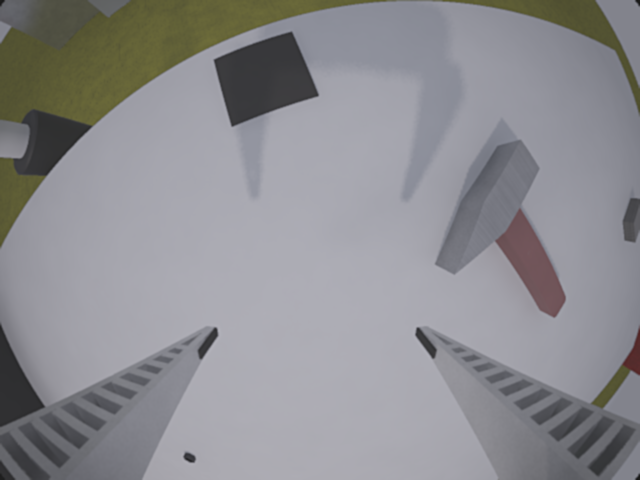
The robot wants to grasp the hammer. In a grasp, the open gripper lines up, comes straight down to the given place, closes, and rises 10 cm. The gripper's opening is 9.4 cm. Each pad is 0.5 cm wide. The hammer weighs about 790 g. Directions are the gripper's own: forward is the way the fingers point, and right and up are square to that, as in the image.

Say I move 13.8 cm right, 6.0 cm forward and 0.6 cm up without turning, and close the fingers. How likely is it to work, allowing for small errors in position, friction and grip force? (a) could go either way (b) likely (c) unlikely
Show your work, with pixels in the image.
Open fingertips: (438, 279) and (521, 273)
Their height above the table: 1.5 cm
Way in: a finger hits the hammer at (529, 273).
Answer: c

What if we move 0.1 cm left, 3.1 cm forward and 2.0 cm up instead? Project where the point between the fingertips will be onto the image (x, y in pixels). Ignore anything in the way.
(314, 274)

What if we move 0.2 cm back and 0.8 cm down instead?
(317, 352)

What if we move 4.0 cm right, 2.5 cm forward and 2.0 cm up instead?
(390, 278)

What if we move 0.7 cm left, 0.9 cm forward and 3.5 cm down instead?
(303, 381)
